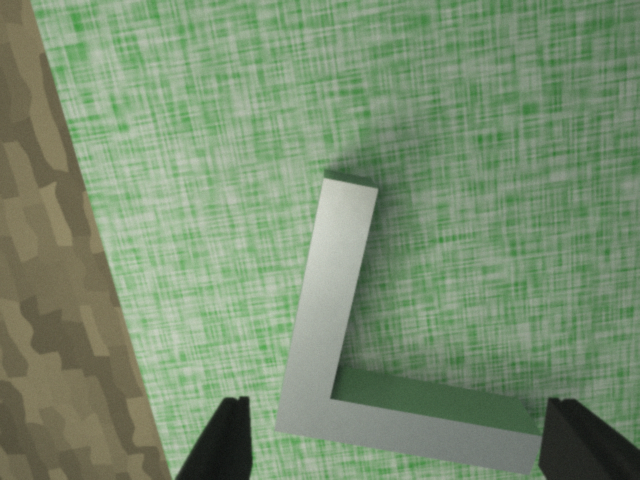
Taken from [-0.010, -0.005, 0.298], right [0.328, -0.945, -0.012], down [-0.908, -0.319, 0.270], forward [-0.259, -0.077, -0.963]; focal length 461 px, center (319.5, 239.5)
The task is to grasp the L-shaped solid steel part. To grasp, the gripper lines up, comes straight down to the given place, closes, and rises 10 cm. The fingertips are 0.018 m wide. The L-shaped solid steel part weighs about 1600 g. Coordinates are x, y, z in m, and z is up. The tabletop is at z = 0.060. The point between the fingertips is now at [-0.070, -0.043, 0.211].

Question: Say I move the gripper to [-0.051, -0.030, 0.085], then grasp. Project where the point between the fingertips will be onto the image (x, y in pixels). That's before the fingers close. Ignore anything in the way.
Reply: [346, 213]

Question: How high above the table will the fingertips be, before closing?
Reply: 0.025 m

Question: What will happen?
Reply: It swings in the fingers, since they grip too far from its center of mass.

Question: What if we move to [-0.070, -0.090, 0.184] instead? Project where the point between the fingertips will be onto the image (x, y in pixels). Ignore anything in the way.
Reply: [537, 416]

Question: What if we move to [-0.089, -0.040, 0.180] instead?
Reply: [349, 411]

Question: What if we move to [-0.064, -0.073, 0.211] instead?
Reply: [534, 449]

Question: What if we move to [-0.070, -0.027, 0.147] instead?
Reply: [327, 296]
